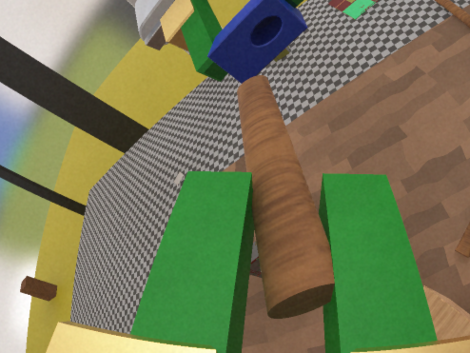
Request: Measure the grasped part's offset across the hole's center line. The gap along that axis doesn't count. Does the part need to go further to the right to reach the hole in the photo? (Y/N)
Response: Y
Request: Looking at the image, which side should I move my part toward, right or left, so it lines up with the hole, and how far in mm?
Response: Right, 4.6 mm
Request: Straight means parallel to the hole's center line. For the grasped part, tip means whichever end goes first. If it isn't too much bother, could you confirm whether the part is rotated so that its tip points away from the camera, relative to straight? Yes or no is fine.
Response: Yes
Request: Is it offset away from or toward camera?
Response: Away
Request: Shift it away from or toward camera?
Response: Toward
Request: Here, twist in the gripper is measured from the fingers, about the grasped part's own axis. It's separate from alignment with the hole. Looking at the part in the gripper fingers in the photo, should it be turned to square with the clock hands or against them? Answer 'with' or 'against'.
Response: with
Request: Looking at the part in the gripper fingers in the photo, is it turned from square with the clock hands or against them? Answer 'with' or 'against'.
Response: against
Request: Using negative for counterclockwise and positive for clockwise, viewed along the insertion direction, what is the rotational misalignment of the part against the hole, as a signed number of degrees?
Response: +18°
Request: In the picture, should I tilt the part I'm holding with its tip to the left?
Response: No
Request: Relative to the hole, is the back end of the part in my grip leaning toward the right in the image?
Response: Yes
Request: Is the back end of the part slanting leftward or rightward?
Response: It slants rightward.
